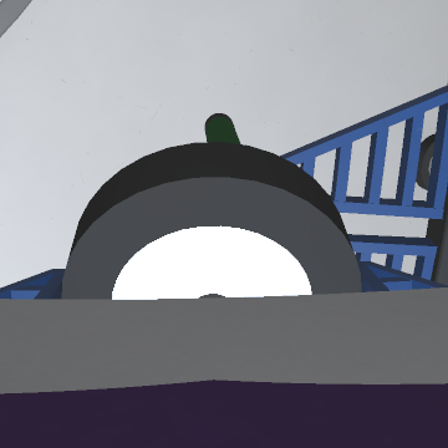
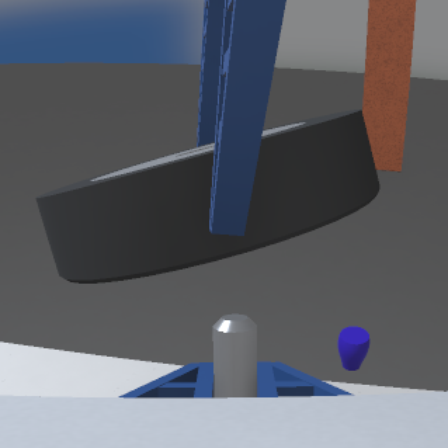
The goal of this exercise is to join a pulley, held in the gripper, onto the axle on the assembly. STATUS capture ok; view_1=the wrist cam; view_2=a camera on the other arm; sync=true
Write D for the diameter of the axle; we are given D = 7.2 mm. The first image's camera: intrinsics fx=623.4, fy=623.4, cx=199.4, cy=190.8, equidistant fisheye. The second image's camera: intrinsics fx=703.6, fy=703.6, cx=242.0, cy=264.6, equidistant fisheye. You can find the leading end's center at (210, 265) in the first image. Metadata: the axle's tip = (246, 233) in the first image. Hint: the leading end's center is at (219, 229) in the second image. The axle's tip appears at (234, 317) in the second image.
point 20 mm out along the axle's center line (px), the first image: (255, 268)
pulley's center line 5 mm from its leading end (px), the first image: (211, 280)
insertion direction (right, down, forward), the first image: [-0.01, -0.27, 0.96]
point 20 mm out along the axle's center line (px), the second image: (233, 193)
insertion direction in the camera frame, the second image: [0.01, 0.98, 0.19]
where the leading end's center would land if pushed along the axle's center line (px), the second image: (220, 304)
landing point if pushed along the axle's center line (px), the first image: (208, 242)
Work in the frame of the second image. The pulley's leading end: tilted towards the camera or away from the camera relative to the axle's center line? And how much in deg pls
0 degrees
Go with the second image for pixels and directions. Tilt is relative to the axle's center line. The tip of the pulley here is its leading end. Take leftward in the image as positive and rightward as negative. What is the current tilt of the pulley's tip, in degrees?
-14°
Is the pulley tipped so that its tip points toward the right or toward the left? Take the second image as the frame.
Its tip points toward the right.
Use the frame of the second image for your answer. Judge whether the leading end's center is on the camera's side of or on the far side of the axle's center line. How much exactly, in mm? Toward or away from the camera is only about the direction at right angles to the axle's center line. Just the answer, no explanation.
8 mm to the far side
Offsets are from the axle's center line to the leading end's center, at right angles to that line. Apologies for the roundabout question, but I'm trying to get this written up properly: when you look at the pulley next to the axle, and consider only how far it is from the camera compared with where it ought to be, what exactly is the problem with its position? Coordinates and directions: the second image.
It's too far from the camera
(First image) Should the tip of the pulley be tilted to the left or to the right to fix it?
The tip should be tilted to the left.
